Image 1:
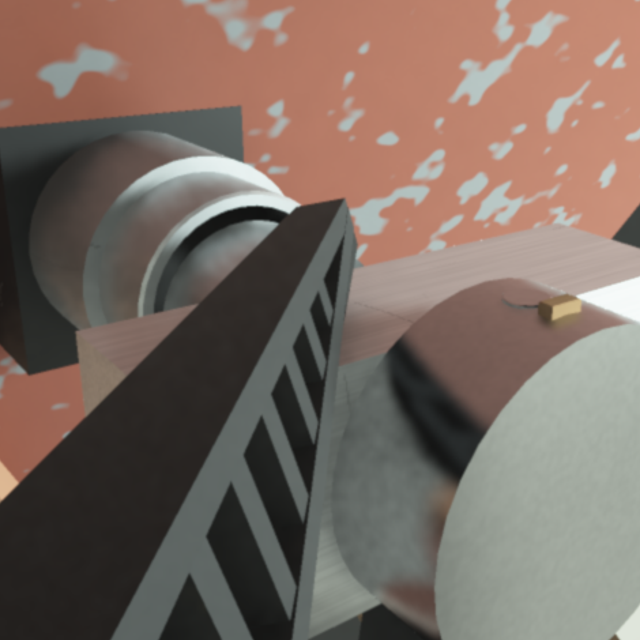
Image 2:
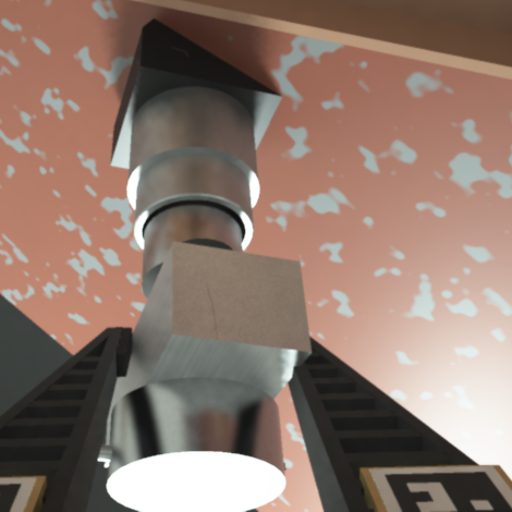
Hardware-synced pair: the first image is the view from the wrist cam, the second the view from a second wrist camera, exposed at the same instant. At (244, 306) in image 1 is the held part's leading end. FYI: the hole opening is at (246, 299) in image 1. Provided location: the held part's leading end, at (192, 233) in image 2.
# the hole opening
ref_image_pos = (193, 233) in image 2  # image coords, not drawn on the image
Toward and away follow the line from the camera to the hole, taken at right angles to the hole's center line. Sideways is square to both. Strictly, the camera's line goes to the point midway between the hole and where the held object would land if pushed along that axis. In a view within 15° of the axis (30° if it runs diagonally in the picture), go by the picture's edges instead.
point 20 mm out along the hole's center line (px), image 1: (333, 351)
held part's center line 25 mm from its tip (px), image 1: (358, 374)
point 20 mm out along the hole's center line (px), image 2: (194, 306)
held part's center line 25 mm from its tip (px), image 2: (194, 328)
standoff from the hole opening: 1 mm
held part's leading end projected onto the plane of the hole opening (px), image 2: (192, 231)
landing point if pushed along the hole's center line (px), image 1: (241, 304)

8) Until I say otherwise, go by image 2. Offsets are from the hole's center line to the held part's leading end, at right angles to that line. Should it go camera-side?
No.

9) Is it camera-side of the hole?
Yes.

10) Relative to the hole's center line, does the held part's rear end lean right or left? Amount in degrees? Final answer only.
0.2° right

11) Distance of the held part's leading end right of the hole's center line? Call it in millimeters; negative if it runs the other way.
0

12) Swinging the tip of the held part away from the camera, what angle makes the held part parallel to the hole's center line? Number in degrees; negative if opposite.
0.0
